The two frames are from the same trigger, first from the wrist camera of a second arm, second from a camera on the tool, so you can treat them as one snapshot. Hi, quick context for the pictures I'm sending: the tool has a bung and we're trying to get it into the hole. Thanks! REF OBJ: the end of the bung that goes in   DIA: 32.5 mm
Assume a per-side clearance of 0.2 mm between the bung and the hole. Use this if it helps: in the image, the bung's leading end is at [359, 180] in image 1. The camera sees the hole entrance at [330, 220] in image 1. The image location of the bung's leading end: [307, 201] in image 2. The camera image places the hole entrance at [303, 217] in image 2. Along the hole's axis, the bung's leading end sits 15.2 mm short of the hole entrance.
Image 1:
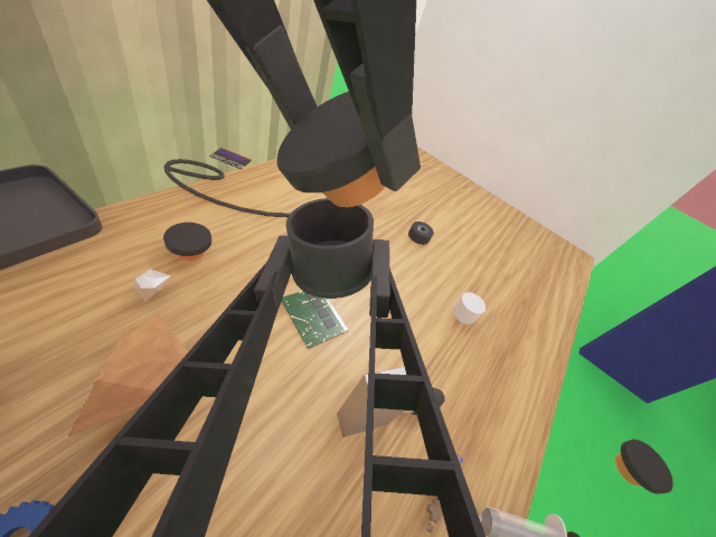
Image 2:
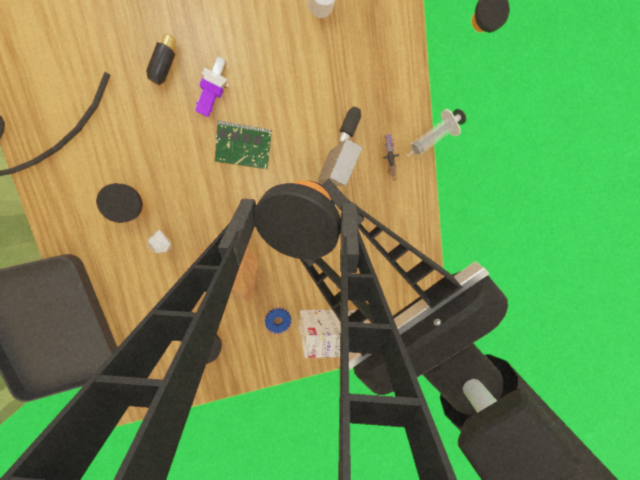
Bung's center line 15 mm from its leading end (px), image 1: [342, 150]
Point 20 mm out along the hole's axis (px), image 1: [326, 176]
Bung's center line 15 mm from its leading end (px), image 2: [300, 218]
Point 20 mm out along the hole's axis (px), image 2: [299, 226]
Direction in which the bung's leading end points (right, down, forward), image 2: [0.23, -0.68, 0.69]
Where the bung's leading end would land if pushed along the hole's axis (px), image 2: [310, 197]
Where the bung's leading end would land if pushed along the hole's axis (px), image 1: [359, 213]
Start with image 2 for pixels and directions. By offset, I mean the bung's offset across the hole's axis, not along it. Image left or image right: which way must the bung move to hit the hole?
Image left
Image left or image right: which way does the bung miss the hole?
Image right
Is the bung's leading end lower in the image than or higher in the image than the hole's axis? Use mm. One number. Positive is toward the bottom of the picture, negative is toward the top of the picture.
-13.2
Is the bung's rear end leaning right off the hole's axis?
No
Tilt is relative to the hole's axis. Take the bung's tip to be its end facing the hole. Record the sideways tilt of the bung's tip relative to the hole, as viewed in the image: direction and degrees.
Right, 10°
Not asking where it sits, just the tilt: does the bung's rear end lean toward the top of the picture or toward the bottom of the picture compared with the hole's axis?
Down
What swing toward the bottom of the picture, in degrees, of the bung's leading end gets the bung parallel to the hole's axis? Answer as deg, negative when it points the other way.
24
